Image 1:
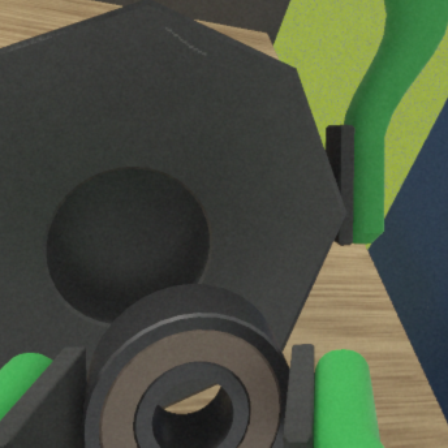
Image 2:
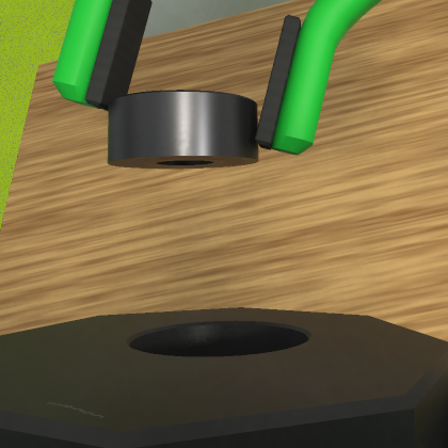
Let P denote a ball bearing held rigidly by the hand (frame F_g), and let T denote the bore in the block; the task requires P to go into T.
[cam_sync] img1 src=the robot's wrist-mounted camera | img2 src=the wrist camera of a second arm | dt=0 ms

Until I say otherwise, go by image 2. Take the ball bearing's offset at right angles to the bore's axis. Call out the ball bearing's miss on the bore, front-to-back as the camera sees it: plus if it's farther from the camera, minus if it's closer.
+9 mm
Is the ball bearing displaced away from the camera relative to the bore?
Yes
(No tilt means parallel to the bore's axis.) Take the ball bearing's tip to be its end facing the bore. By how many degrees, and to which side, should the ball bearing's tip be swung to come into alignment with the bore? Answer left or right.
2 degrees, left
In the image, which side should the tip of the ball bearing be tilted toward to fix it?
Left
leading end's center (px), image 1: x=186, y=378
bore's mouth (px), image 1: x=129, y=248
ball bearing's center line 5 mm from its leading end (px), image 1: x=190, y=399
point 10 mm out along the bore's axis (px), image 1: x=127, y=271
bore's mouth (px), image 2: x=221, y=336
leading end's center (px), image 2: x=185, y=163
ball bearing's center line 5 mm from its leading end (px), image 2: x=185, y=130
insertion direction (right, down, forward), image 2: [0.00, 0.99, -0.15]
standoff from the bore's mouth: 24 mm
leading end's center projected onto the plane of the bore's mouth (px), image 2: x=179, y=325
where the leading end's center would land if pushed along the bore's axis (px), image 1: x=179, y=300
